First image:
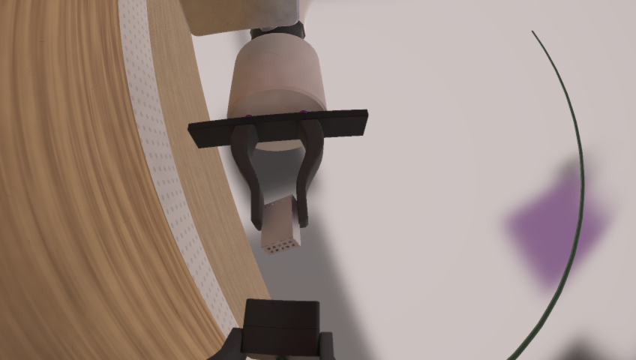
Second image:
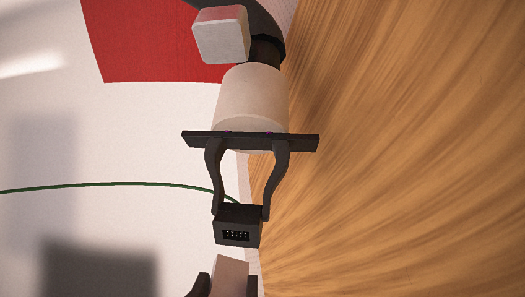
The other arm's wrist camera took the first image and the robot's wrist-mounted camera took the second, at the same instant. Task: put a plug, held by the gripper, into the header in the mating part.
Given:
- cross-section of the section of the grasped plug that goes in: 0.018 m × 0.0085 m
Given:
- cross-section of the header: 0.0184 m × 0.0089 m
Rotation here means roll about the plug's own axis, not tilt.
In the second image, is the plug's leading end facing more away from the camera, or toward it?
Away
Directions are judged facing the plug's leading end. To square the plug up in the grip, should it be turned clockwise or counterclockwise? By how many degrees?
Clockwise, 22°
